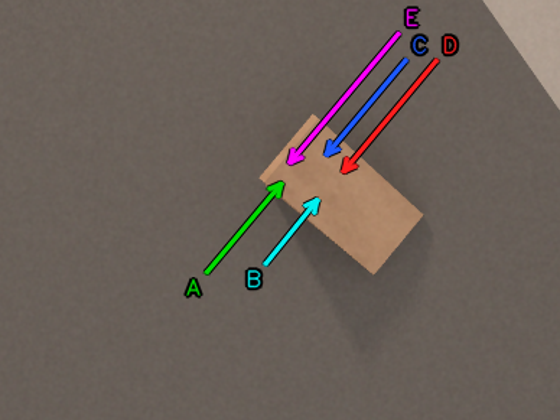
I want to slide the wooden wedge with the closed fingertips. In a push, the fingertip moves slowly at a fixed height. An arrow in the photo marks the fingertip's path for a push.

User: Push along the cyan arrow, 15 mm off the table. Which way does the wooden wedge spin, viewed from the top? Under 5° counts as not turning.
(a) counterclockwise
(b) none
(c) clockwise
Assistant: b
